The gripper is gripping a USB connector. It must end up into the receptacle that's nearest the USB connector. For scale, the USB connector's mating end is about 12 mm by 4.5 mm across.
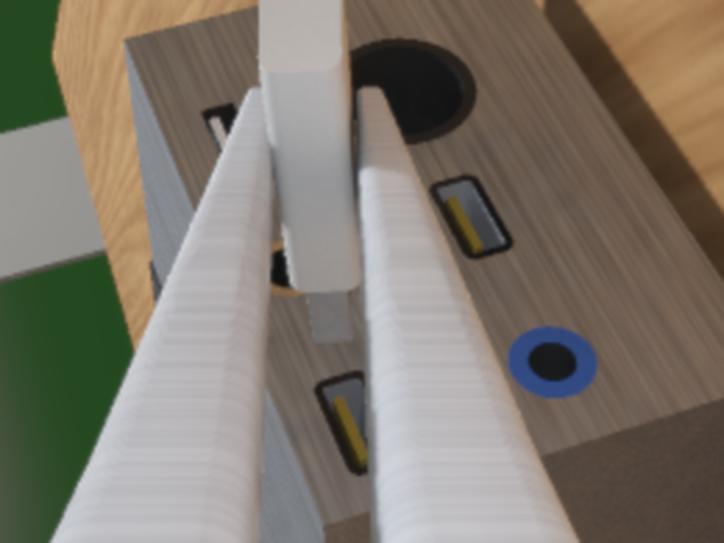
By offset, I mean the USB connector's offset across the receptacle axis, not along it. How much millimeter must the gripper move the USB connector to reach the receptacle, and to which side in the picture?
3 mm to the right
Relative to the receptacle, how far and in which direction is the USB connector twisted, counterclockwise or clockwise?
It's twisted 20° clockwise.
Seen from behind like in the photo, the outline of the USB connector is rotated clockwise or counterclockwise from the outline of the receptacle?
clockwise
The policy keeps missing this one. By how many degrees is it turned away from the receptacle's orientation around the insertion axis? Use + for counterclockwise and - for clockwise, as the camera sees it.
-20°
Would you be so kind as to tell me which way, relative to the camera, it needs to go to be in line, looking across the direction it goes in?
Toward the camera
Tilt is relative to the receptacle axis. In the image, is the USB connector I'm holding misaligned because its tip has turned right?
Yes
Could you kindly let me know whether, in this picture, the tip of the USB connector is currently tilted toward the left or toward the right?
The tip is tilted toward the right.
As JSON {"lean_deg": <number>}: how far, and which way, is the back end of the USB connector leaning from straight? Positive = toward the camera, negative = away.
{"lean_deg": 5}
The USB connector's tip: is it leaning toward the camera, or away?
away
